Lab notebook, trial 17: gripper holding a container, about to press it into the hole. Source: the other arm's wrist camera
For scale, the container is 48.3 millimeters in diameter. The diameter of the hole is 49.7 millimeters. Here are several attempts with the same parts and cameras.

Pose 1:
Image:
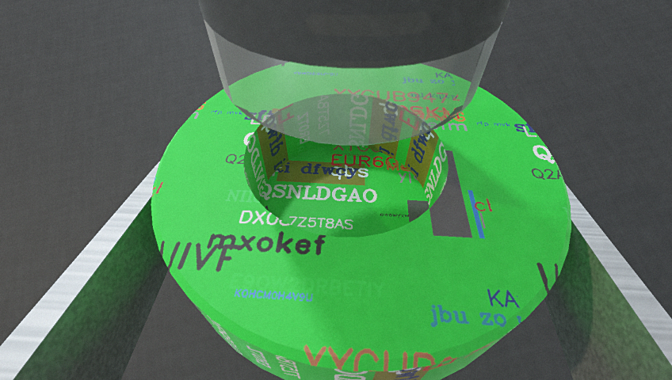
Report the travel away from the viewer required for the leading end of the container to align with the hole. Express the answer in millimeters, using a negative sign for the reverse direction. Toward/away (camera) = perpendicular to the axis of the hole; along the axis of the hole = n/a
0

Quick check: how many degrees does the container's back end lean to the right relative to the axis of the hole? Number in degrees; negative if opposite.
0
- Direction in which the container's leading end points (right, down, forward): [-0.01, 0.65, 0.76]

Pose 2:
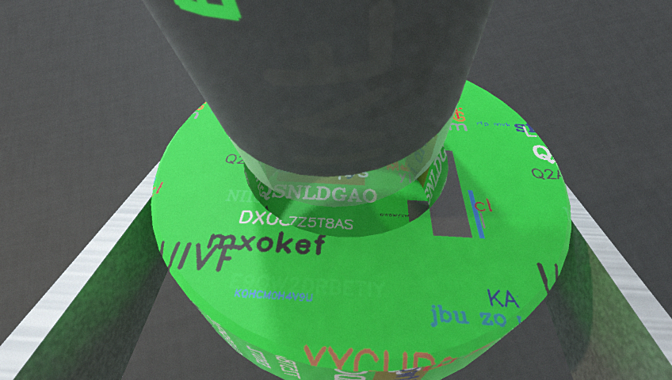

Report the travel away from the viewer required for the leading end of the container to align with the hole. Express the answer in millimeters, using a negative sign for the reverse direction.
-2

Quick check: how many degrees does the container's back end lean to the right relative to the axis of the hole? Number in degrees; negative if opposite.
-5
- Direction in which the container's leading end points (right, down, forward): [0.09, 0.45, 0.89]

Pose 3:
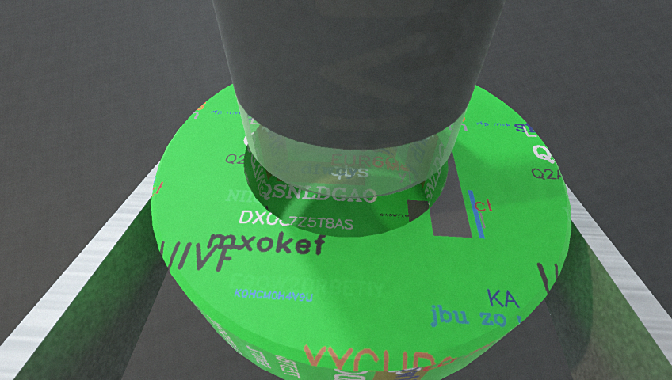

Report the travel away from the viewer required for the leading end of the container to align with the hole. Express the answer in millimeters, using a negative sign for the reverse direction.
-3

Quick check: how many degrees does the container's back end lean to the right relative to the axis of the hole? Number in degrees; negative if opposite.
0
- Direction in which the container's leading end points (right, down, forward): [-0.01, 0.66, 0.75]

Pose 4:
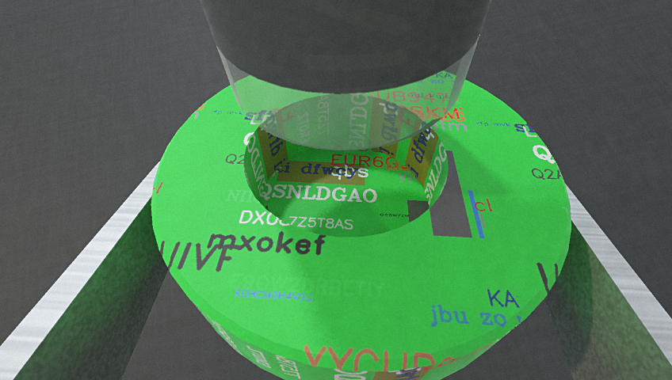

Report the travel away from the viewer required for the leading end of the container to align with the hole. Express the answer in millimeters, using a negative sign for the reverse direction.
-6

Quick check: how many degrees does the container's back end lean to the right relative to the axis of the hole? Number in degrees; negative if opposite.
-2
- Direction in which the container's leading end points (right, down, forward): [0.04, 0.57, 0.82]

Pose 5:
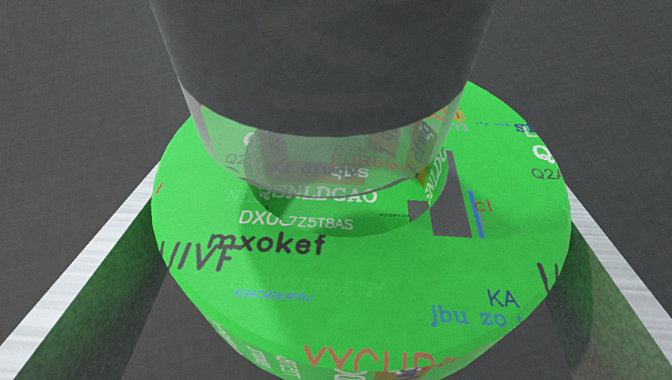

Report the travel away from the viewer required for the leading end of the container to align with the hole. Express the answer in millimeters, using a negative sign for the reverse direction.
5

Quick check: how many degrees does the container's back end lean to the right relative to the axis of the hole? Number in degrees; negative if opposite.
1
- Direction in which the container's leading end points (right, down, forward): [-0.03, 0.65, 0.76]

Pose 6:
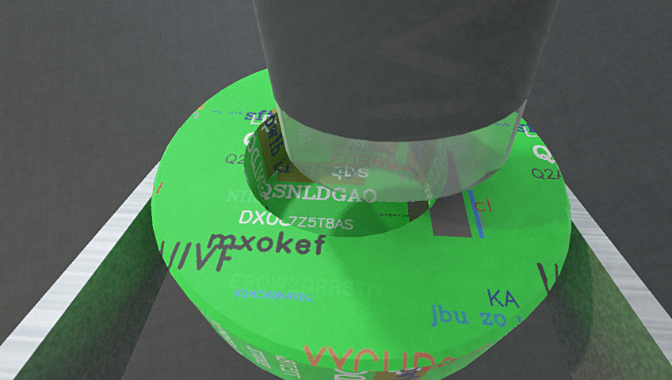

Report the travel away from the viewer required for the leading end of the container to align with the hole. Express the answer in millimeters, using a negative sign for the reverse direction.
1

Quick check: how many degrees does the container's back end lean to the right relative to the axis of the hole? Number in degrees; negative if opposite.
-6
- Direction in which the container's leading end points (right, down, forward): [0.08, 0.74, 0.66]

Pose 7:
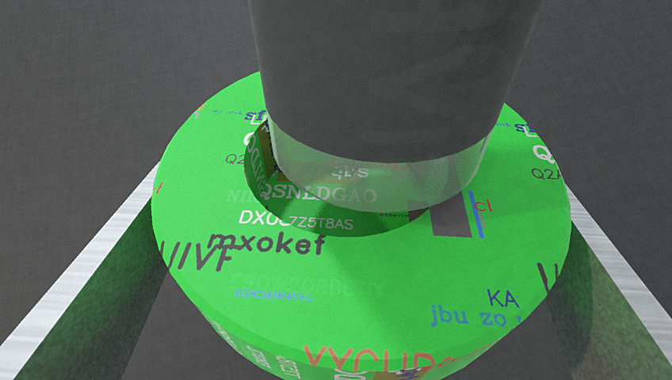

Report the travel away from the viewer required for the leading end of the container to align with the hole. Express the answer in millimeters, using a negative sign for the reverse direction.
-1

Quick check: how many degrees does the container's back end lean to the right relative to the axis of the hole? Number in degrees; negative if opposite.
-1
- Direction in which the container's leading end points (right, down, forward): [0.00, 0.71, 0.70]

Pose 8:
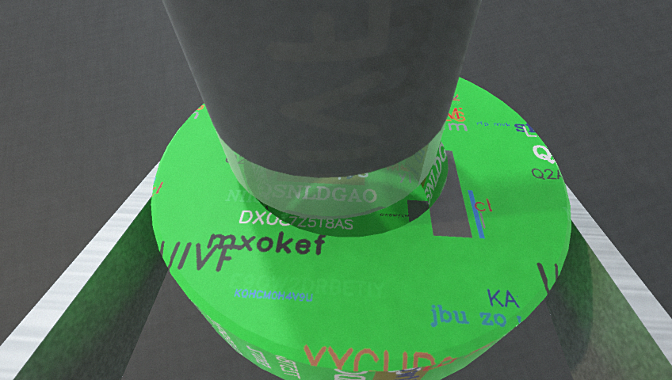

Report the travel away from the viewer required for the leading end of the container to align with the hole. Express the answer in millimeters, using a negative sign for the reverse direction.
0

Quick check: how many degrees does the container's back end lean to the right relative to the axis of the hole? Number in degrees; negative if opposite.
-2
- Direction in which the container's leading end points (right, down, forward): [0.03, 0.62, 0.78]
